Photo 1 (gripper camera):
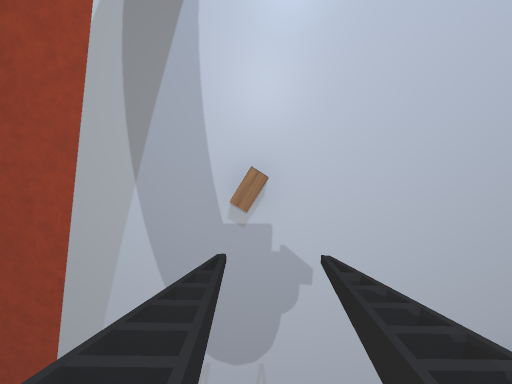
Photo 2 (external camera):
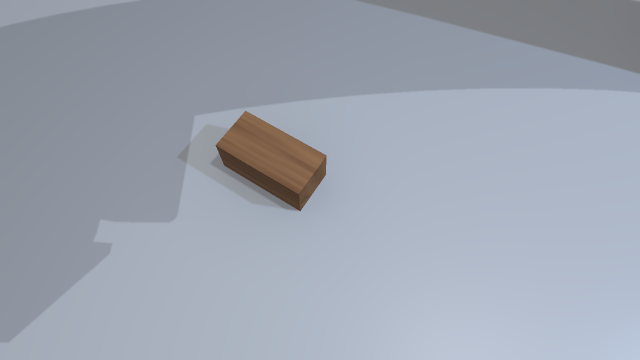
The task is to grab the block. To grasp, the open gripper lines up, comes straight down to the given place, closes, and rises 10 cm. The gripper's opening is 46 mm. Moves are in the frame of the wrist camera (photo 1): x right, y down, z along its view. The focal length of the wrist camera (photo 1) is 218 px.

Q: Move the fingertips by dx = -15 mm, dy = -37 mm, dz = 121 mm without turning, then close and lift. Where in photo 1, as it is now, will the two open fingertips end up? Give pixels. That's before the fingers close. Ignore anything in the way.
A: [227, 187] and [272, 188]

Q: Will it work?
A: Yes.
